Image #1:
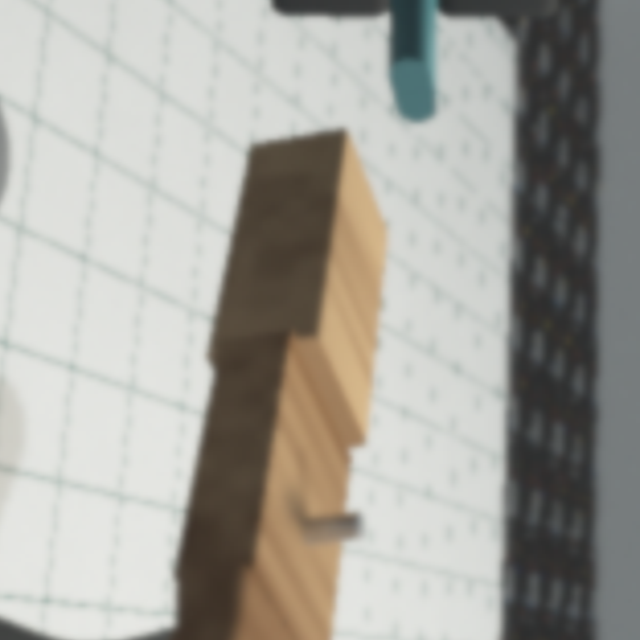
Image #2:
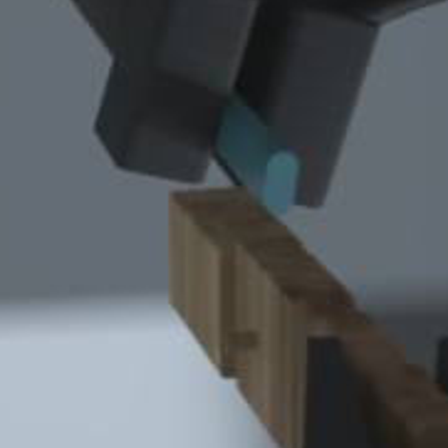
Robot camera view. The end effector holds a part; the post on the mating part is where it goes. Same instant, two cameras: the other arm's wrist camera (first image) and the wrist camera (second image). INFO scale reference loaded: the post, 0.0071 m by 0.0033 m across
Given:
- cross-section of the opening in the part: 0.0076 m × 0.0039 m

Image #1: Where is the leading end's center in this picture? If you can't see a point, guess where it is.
[320, 188]

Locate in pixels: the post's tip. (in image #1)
[413, 91]

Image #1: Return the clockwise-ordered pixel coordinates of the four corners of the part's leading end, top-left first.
[247, 141], [347, 124], [390, 233], [295, 248]

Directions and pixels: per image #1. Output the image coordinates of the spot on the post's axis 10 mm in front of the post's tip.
[412, 186]

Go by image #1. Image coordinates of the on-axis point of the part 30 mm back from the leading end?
[273, 495]

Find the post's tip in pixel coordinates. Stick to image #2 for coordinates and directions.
[280, 184]

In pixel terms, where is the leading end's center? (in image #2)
[207, 245]

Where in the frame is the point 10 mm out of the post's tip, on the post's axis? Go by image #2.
[309, 219]

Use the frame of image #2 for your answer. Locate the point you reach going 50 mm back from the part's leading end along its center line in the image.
[362, 429]

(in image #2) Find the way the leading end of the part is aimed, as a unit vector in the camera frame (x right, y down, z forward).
[-0.18, -0.22, 0.96]

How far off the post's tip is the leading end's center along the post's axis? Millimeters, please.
4.5 mm

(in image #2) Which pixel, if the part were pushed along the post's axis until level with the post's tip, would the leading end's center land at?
[196, 228]

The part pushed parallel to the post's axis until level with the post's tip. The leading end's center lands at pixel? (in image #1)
[323, 147]

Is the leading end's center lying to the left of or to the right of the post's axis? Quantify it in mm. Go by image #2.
Left, 8.9 mm

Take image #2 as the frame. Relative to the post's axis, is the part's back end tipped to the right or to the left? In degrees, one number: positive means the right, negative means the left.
-1

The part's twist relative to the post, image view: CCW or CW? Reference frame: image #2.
CCW

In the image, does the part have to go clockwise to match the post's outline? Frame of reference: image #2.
Yes.

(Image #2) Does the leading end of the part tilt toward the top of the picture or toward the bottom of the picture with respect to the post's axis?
Down

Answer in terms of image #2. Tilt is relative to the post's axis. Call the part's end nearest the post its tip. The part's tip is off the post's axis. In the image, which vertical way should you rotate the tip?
Up

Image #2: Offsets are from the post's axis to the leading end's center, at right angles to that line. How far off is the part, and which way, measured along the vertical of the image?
4.3 mm toward the bottom

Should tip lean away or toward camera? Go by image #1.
toward

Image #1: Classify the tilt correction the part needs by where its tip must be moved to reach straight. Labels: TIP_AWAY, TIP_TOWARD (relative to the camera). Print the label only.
TIP_TOWARD
